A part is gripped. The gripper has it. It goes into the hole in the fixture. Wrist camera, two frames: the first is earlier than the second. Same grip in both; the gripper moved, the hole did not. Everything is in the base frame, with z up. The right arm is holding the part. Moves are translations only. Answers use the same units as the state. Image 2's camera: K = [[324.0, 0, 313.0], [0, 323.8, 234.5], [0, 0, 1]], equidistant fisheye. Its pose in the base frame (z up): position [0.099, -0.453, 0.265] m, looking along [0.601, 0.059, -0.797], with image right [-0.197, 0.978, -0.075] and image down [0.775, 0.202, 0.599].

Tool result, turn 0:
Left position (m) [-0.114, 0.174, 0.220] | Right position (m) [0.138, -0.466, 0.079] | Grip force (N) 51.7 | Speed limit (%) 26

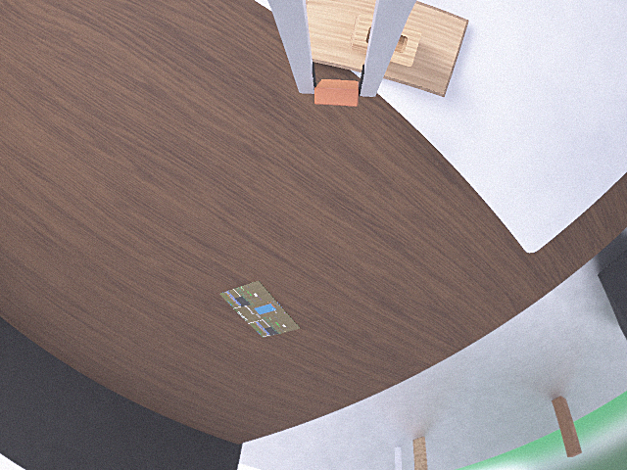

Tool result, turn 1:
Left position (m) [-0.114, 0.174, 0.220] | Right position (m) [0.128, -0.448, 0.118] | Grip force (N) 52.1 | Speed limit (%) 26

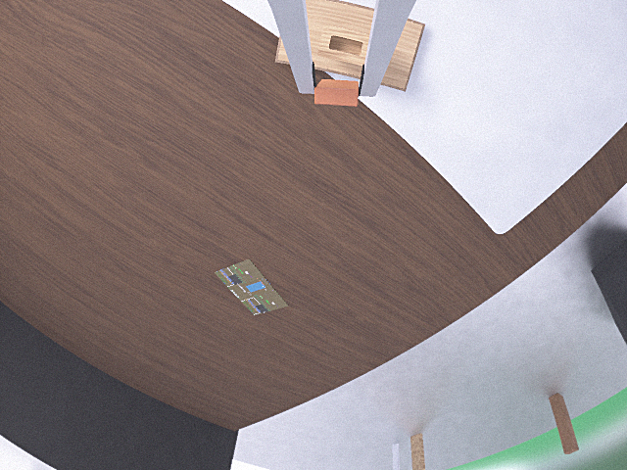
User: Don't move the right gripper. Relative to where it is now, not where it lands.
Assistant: [0.000, 0.000, 0.000]
